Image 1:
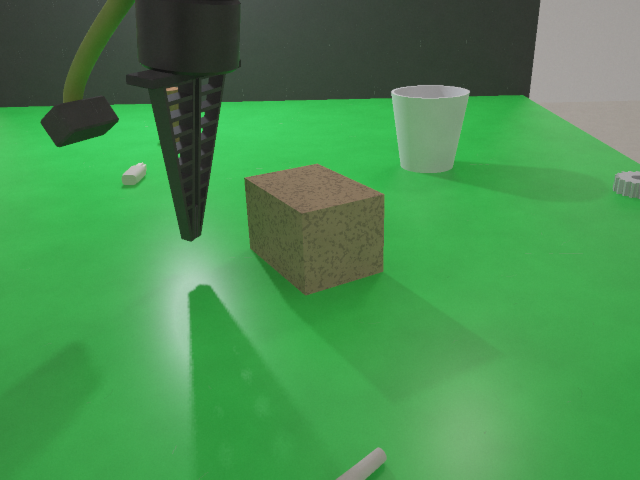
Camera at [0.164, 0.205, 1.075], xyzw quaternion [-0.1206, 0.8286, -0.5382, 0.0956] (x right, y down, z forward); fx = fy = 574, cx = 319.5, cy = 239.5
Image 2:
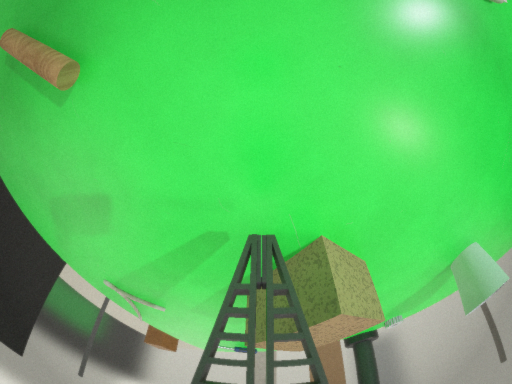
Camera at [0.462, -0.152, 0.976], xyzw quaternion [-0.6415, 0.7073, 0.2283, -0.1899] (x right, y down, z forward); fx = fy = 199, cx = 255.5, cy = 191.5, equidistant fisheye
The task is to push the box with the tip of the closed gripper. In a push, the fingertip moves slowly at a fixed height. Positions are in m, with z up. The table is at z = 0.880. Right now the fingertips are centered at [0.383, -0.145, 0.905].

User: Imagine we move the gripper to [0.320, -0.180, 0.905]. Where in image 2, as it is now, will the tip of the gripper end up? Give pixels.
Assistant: [313, 288]

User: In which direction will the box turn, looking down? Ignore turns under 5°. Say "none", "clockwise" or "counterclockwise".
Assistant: clockwise

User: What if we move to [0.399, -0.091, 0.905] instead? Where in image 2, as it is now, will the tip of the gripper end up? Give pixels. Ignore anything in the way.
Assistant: [161, 221]

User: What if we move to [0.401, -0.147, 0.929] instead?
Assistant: [263, 253]

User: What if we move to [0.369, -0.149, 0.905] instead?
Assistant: [270, 254]

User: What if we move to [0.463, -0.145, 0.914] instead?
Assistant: [237, 71]

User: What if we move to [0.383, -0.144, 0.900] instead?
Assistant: [261, 232]

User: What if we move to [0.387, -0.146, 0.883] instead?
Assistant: [263, 207]
